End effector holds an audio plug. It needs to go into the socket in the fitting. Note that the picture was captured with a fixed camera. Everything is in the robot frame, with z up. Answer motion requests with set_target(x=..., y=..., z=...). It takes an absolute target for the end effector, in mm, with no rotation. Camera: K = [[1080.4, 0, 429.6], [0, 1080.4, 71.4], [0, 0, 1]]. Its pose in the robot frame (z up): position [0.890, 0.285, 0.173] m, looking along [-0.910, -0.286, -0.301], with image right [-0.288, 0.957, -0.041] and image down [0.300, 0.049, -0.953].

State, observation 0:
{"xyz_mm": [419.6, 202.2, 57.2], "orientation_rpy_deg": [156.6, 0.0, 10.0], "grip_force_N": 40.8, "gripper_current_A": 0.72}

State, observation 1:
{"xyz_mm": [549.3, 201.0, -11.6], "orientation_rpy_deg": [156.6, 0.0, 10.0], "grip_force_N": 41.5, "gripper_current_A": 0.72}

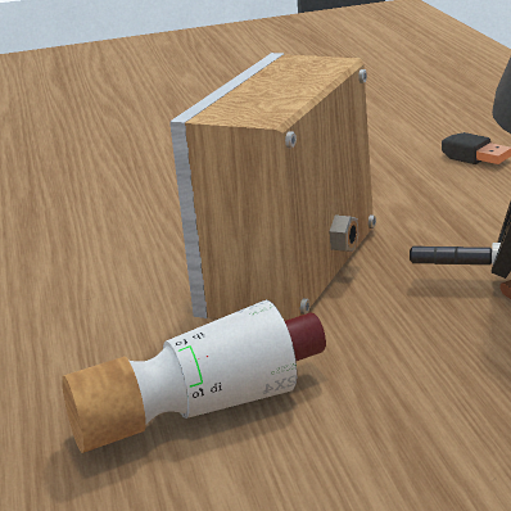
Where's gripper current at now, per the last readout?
0.72 A
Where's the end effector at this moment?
[549.3, 201.0, -11.6]
